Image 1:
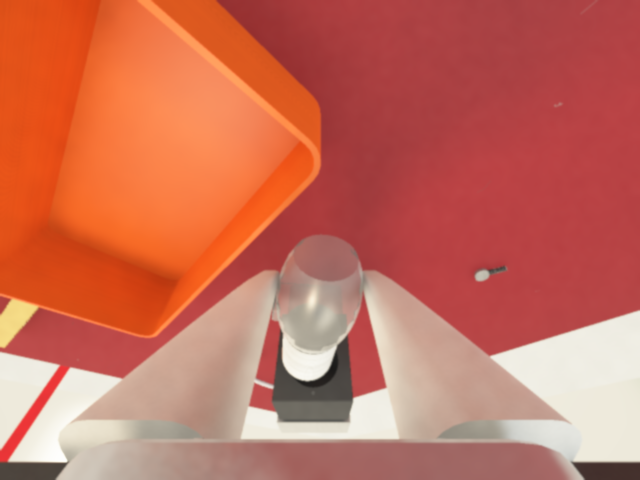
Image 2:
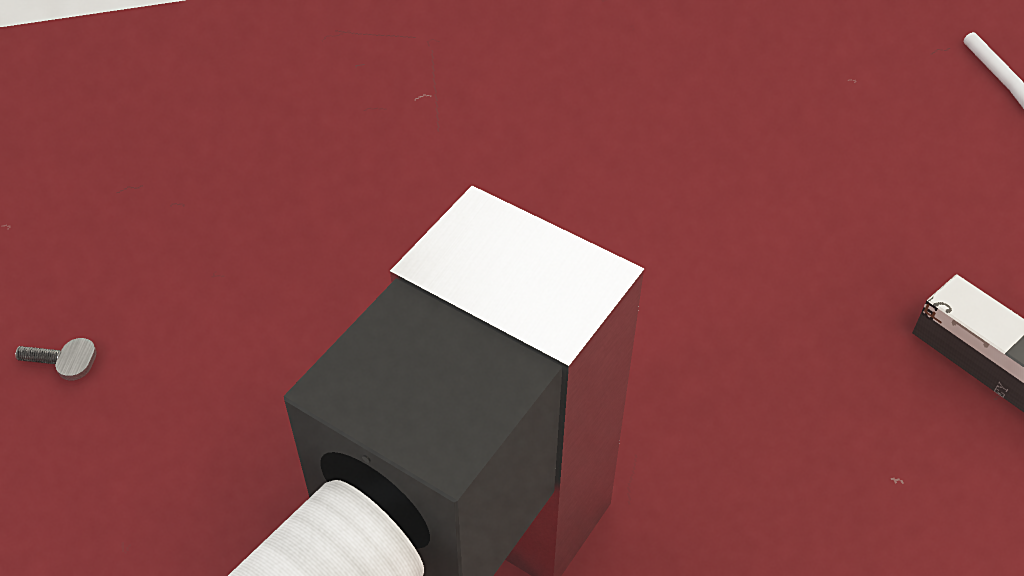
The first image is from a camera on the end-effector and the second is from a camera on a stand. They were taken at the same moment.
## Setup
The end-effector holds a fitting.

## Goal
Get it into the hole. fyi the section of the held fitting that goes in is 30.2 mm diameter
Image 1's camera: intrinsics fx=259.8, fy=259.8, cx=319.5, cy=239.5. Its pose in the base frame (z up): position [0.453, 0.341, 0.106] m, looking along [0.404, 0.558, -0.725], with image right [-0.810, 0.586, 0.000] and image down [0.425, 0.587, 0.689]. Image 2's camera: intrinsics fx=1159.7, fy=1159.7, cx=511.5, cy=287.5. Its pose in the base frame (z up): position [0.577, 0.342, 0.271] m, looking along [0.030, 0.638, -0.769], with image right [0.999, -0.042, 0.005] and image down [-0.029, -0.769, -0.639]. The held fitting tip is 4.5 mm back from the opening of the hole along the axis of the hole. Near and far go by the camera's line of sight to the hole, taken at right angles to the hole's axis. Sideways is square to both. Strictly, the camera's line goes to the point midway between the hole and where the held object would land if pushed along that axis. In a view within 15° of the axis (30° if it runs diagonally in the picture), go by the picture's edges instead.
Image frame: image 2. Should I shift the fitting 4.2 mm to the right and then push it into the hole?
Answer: No. That move goes the wrong way. Tilt the fitting's back end 6 deg to the right and 5 deg nearer to the camera, pivoting on its leading end. Move the fitting 4.2 mm to the left. Then guide it straight in.

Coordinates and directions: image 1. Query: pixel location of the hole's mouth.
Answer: [313, 360]

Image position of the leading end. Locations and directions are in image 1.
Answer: [307, 355]

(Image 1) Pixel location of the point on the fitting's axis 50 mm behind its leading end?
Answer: [316, 307]

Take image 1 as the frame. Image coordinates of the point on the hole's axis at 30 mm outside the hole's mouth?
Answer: [312, 338]

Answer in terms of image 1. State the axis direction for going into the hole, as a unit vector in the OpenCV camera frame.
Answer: [0.00, 0.72, 0.69]

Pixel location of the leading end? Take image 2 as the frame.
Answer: [376, 528]

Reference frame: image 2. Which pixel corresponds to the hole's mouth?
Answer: [374, 501]

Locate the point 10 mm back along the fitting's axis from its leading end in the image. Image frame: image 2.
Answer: [344, 560]

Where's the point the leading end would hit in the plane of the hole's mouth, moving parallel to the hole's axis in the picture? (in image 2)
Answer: [389, 513]

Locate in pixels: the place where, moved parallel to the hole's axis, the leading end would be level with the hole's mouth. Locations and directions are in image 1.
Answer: [307, 358]

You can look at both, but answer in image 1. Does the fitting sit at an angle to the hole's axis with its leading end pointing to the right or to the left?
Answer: Left

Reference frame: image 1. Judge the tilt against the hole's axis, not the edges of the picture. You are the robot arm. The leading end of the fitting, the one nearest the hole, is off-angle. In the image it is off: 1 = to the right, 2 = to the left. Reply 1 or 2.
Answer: 2
